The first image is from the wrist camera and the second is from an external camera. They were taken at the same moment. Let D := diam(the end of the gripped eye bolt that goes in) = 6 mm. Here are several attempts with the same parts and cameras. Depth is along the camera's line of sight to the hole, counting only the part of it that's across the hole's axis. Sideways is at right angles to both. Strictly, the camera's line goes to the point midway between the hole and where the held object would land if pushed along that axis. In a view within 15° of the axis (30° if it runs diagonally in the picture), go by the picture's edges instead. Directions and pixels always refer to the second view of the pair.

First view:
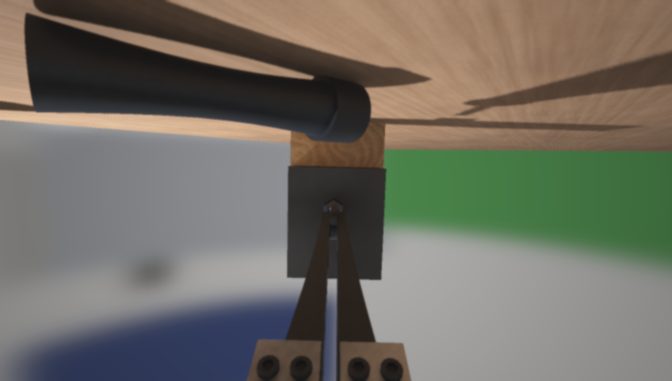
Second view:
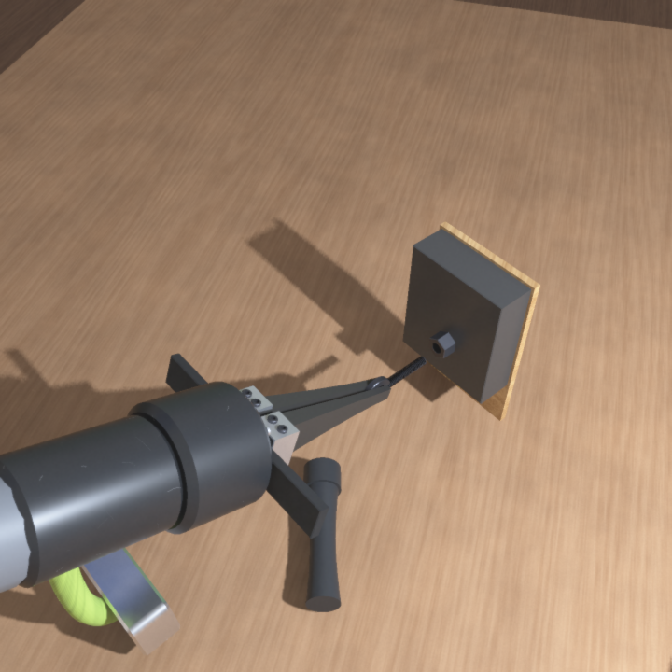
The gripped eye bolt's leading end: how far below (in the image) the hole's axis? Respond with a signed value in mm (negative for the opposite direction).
+1
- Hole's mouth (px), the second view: (436, 348)
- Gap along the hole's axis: 11 mm

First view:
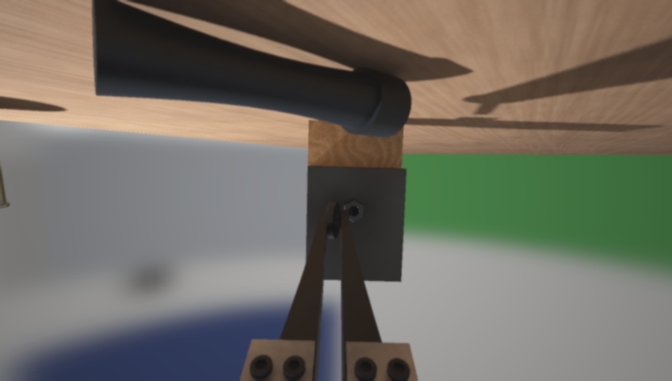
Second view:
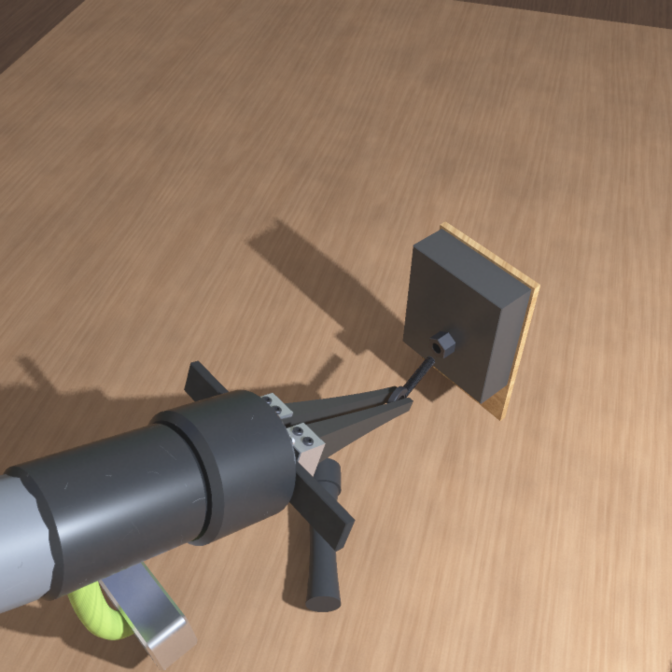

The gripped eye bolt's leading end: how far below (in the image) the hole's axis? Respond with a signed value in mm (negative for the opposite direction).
+4
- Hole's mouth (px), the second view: (436, 348)
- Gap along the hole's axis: 9 mm

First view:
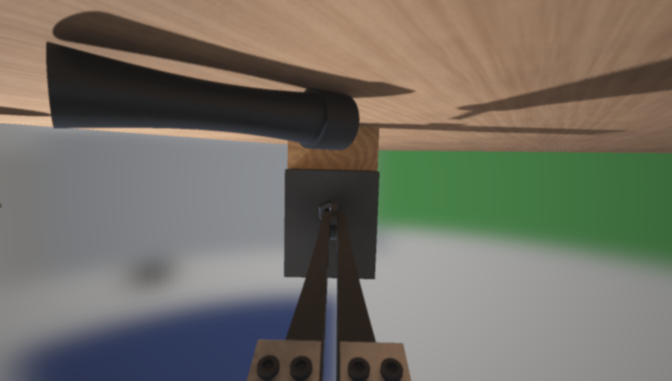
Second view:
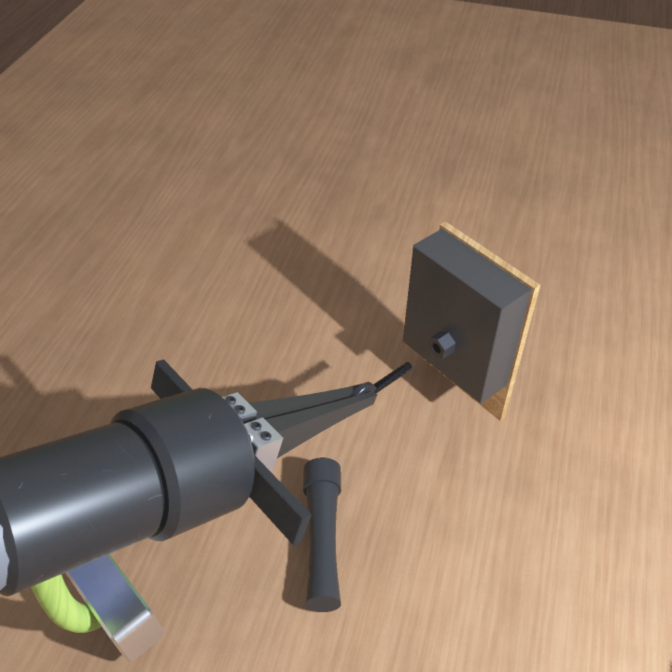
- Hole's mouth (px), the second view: (436, 348)
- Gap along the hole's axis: 18 mm

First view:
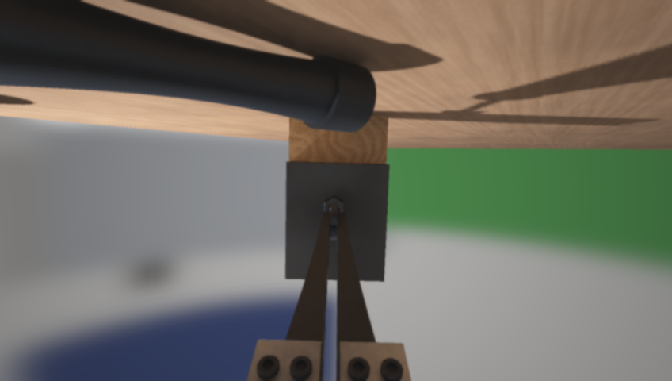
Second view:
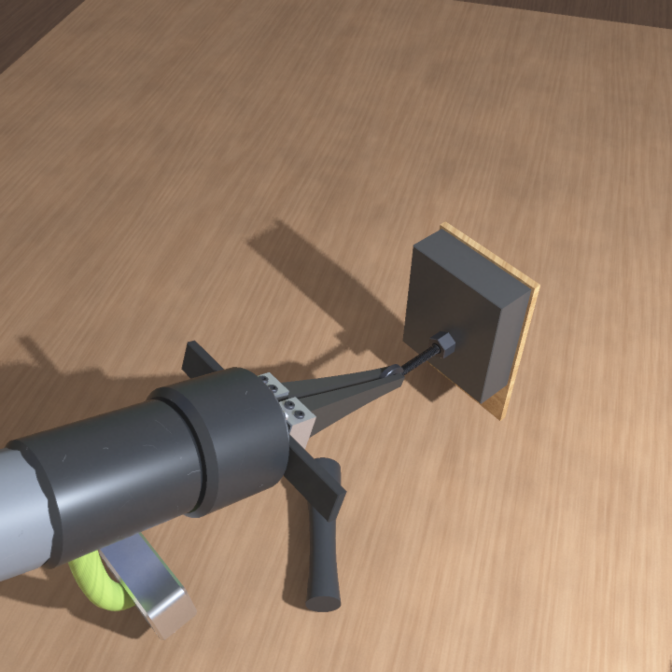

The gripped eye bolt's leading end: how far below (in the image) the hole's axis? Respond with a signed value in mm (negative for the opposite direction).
0
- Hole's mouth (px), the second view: (436, 348)
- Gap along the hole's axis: 0 mm
